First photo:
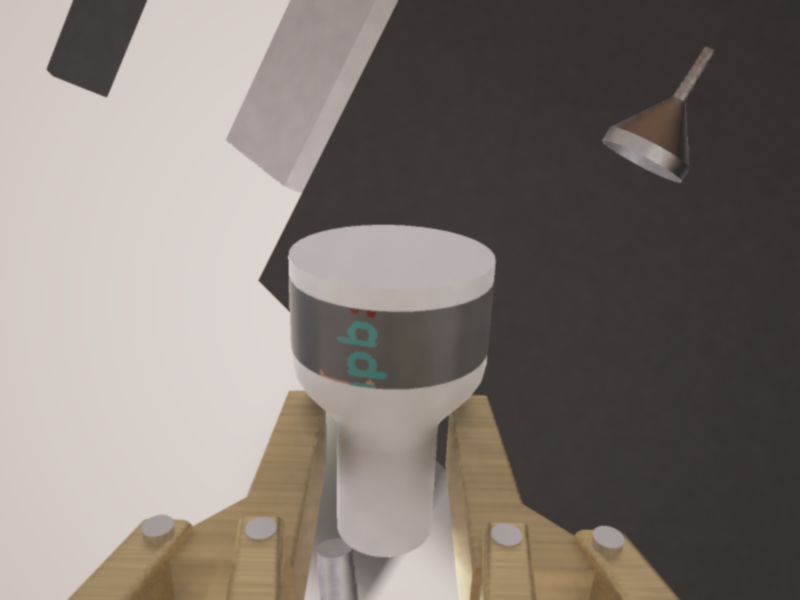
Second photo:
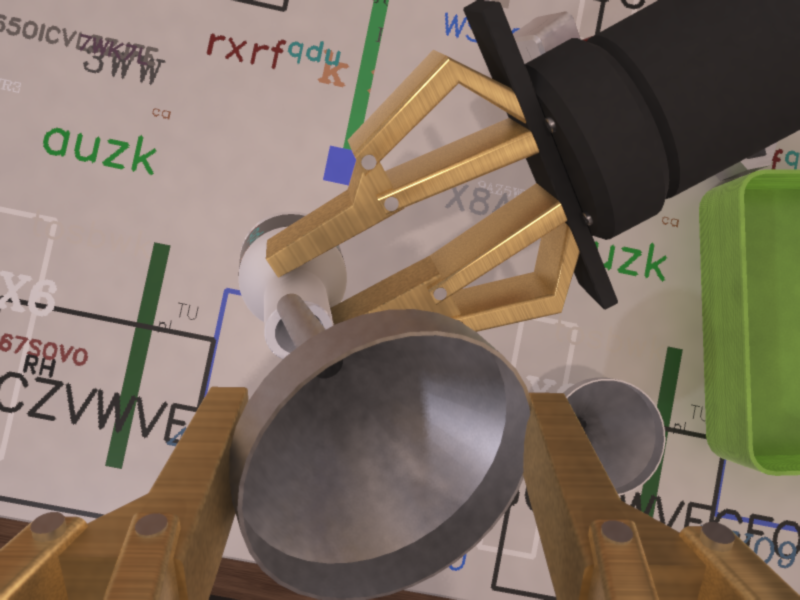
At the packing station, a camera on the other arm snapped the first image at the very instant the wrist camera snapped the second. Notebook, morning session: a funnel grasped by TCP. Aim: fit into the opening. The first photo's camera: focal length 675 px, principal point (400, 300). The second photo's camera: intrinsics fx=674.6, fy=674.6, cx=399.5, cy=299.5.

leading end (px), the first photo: (334, 547)
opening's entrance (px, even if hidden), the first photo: (384, 524)
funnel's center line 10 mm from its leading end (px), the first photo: (338, 587)
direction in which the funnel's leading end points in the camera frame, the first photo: [-0.07, -0.98, -0.19]
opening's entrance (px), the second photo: (299, 332)
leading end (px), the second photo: (290, 306)
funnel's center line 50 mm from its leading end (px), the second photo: (343, 389)
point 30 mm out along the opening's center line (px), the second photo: (305, 382)
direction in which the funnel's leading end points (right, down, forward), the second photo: [-0.39, -0.38, 0.84]
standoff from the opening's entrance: 0.44 cm
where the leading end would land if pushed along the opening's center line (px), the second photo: (289, 300)
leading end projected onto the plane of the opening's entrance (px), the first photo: (334, 532)
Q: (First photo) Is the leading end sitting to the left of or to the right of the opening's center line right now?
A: left
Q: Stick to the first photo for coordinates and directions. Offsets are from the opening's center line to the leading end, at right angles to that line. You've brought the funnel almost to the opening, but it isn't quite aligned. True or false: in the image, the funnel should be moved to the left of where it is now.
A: False
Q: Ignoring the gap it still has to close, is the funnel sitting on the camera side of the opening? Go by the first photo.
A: Yes
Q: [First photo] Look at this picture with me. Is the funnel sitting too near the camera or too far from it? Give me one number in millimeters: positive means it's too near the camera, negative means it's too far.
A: +2.6 mm
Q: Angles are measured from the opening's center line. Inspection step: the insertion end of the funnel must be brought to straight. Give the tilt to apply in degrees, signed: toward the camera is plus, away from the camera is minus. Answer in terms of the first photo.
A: 10.9°
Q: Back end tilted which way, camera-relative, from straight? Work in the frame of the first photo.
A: Toward the camera.
